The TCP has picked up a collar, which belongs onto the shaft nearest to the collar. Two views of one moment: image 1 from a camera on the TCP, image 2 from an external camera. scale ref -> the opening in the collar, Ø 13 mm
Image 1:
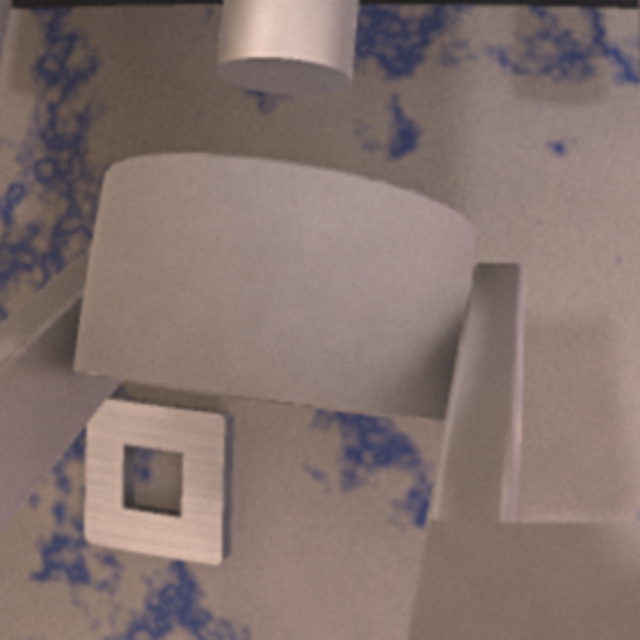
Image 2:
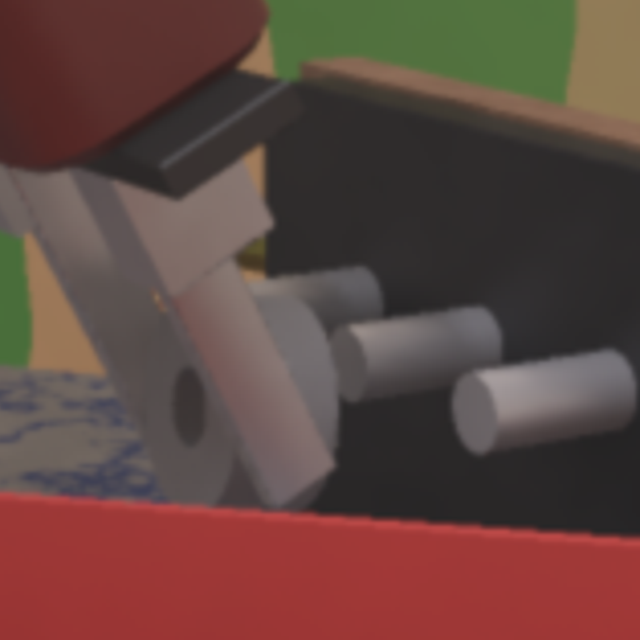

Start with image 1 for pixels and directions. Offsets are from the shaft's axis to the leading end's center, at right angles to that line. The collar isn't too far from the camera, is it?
Yes, it is.
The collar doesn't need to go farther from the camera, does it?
No, it doesn't.
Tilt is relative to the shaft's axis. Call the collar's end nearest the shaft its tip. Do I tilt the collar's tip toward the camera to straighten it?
Yes.
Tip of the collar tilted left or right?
Right
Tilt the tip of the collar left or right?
Left
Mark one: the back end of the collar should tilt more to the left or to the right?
right
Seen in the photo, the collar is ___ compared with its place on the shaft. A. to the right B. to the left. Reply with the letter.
A
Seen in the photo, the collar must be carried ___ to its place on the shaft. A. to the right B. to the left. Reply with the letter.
B
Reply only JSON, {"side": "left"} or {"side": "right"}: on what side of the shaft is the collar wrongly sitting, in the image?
{"side": "right"}
